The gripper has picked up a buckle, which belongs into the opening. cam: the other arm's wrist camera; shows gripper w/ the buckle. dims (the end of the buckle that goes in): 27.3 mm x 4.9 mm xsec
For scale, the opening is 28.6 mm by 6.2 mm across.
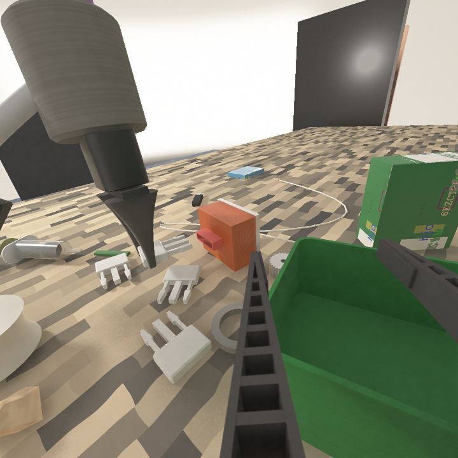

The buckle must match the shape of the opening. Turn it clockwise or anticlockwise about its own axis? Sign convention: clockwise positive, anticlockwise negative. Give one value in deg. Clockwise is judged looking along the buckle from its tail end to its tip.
2.7
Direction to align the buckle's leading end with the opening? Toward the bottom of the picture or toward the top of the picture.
Down
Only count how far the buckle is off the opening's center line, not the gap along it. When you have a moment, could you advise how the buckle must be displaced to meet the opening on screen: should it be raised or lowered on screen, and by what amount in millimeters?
Lowered, 6 mm
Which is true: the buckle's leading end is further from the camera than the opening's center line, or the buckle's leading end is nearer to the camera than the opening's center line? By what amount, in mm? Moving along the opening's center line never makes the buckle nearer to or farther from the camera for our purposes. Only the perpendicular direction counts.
Unclear from this view: probably between 1 mm further and 12 mm further. I'd look again from closer, or from another side.
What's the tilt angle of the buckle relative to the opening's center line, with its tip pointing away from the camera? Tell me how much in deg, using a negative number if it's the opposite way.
-6.7
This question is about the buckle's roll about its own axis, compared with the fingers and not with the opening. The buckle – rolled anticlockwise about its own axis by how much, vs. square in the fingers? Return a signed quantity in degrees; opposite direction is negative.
-6.0
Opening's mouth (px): (204, 240)
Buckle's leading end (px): (188, 241)
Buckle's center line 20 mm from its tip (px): (168, 247)
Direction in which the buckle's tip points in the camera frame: [0.87, -0.29, 0.39]
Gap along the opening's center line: 13 mm
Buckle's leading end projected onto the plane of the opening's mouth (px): (200, 236)
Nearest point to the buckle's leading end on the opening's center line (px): (192, 245)
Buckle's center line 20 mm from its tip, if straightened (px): (168, 248)
